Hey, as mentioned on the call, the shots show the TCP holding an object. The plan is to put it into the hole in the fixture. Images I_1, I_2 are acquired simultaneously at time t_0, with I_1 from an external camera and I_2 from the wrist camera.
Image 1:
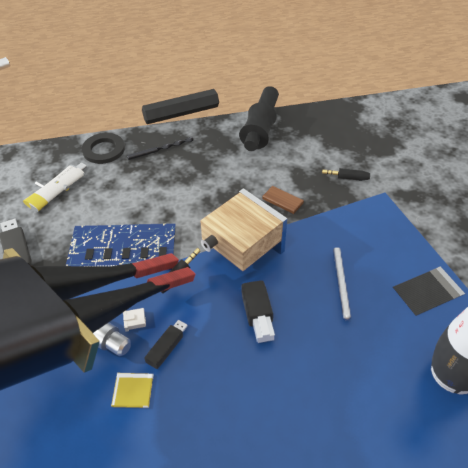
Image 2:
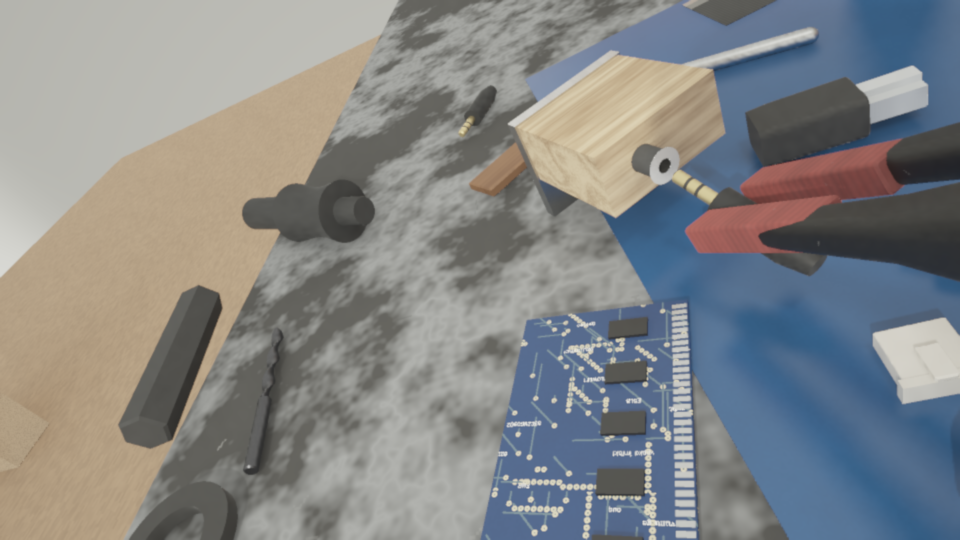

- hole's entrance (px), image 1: (205, 245)
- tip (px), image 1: (199, 249)
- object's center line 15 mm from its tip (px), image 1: (184, 264)
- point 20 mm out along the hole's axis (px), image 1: (184, 261)
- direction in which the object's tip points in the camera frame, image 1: [0.67, -0.71, 0.21]
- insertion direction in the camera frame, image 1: [0.71, -0.53, 0.46]
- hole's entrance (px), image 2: (664, 165)
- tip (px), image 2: (675, 175)
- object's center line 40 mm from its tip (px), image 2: (816, 264)
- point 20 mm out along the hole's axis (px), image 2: (724, 187)
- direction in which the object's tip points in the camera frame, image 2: [-0.57, -0.58, 0.58]
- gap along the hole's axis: 5.1 mm
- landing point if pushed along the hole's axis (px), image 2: (661, 169)
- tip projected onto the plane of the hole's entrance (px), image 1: (204, 245)

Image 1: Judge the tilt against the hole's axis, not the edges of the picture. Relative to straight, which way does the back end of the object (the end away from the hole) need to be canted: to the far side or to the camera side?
Camera side

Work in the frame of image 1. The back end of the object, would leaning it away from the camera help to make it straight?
No

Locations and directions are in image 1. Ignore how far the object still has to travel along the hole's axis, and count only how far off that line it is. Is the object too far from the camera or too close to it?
Too far from the camera, by 1.1 mm.

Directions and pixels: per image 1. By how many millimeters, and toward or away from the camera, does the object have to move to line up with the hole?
1.1 mm toward the camera.
